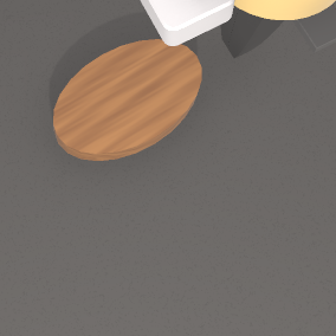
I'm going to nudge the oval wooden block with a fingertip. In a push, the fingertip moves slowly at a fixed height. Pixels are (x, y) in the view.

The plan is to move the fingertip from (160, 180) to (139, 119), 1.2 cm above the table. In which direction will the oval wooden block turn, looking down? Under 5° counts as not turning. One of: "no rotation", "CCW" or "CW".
no rotation
